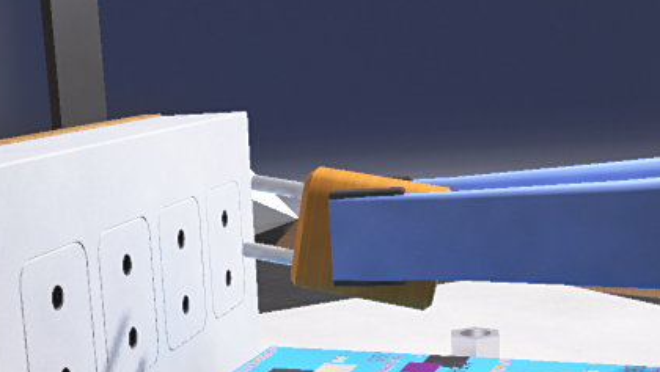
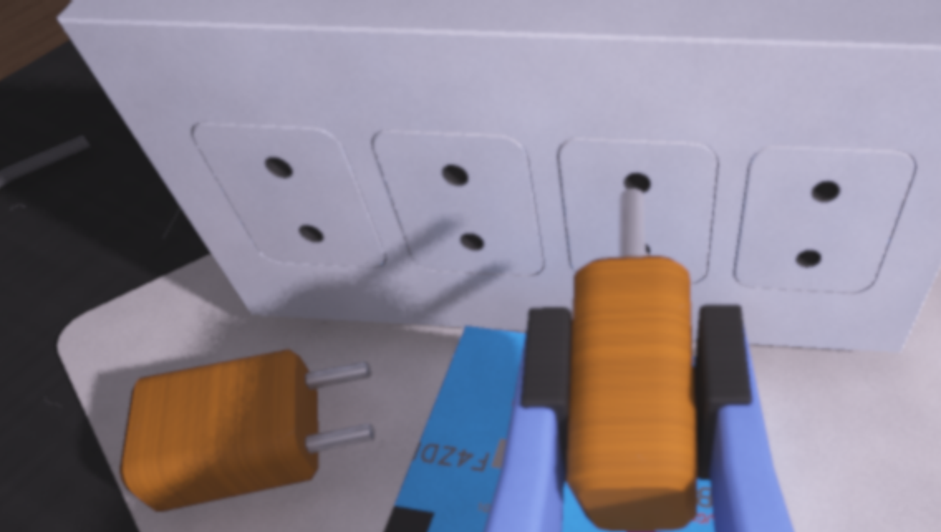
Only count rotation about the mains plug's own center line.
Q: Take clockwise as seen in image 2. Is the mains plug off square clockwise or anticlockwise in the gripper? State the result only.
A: Anticlockwise

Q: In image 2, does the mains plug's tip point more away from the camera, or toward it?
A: Away
